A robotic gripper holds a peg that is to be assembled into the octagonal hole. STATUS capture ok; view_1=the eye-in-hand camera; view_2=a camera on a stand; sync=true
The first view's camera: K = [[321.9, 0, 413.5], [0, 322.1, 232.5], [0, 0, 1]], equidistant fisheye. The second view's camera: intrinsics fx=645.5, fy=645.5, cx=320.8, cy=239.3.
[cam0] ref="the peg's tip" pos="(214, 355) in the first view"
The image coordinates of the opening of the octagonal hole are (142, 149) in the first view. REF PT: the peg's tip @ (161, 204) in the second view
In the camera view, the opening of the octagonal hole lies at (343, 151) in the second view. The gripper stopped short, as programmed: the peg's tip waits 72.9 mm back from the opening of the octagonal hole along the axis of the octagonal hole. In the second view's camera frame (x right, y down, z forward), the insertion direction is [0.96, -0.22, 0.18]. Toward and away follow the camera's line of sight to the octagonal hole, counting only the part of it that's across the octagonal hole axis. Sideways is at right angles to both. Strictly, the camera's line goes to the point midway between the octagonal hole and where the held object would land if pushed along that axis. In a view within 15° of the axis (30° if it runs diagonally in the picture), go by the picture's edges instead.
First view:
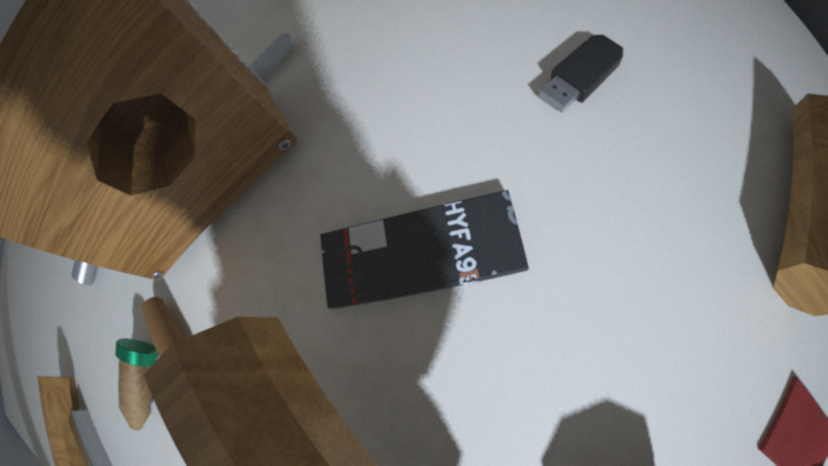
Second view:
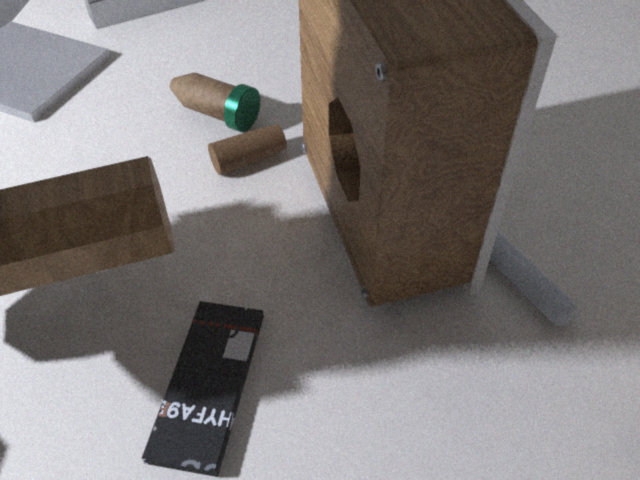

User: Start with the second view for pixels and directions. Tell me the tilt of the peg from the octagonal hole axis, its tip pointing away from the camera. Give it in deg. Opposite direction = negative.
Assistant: -1
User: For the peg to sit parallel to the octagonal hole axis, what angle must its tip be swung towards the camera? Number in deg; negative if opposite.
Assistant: -1
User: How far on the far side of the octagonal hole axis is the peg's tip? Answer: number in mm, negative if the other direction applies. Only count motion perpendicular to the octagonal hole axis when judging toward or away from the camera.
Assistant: 10.7
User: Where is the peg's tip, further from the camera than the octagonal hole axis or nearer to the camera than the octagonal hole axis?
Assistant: further
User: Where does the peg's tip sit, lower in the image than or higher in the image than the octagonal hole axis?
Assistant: lower
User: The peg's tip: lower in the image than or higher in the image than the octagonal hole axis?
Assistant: lower
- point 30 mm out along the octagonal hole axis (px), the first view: (149, 211)
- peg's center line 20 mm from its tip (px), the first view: (252, 425)
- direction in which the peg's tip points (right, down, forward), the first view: [-0.59, -0.75, 0.30]
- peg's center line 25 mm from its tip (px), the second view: (97, 220)
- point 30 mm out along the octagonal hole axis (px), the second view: (269, 166)
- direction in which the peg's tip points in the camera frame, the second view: [0.96, -0.25, 0.15]
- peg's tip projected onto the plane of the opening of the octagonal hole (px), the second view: (340, 168)
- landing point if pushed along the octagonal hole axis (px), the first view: (161, 169)
